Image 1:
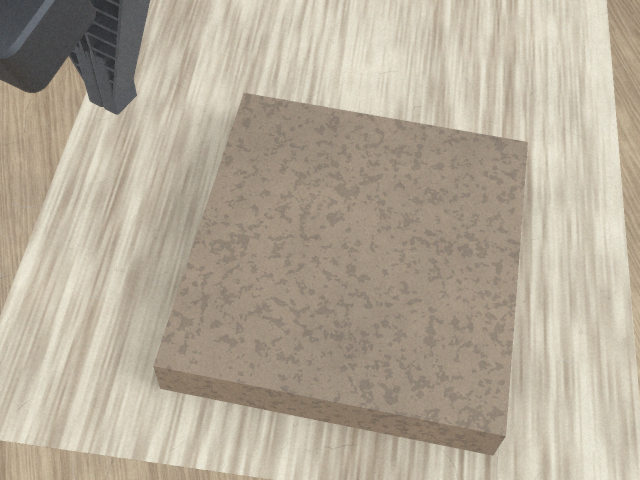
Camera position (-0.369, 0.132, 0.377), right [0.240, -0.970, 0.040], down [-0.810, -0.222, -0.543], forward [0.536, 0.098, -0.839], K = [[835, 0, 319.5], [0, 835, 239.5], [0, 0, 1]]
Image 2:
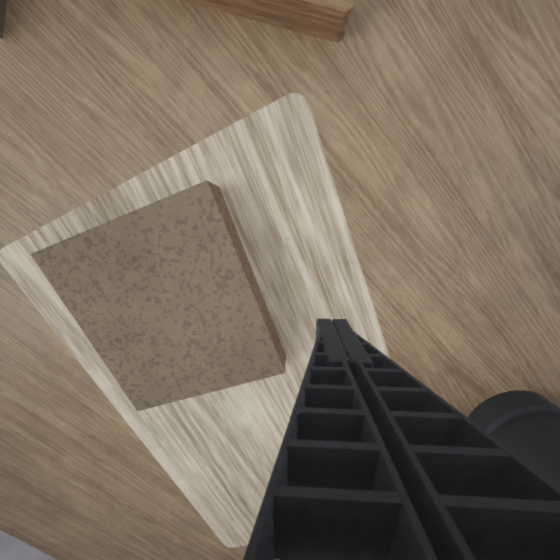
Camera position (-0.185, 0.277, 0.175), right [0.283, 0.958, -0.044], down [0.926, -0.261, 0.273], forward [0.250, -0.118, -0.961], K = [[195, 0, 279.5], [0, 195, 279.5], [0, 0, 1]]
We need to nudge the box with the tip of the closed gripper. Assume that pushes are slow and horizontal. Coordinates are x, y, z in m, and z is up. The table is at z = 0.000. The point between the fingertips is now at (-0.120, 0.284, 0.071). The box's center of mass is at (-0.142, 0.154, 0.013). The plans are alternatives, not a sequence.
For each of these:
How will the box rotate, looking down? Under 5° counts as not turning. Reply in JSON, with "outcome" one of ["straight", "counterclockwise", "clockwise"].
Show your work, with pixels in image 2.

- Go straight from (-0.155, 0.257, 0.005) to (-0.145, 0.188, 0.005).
Center of mass: (174, 310)
Path: (276, 265) to (209, 295)
Looking along the push, its line passes 0.002 m left of the center of mass.
That leaves almost no lever to turn it.
Answer: {"outcome": "straight"}

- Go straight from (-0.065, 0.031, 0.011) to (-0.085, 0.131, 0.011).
Center of mass: (174, 310)
Path: (105, 397) to (178, 364)
Looking along the push, its line passes 0.051 m right of the center of mass.
Pushing on the right turns it counterclockwise.
Answer: {"outcome": "counterclockwise"}

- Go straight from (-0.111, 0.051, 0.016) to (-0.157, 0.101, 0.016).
Center of mass: (174, 310)
Path: (94, 363) to (114, 311)
Looking along the push, its line passes 0.048 m left of the center of mass.
Pushing on the left turns it clockwise.
Answer: {"outcome": "clockwise"}

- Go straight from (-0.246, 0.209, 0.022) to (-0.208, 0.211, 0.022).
Center of mass: (174, 310)
Path: (174, 168) to (197, 221)
Looking along the push, its line passes 0.060 m left of the center of mass.
Pushing on the left turns it clockwise.
Answer: {"outcome": "clockwise"}

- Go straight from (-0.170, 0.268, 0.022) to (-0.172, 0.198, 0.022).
Center of mass: (174, 310)
Path: (283, 247) to (200, 269)
Looking along the push, its line passes 0.031 m right of the center of mass.
Pushing on the right turns it counterclockwise.
Answer: {"outcome": "counterclockwise"}

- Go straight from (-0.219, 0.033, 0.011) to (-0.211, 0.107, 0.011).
Center of mass: (174, 310)
Path: (20, 266) to (93, 252)
Looking along the push, its line passes 0.064 m left of the center of mass.
Pushing on the left turns it clockwise.
Answer: {"outcome": "clockwise"}
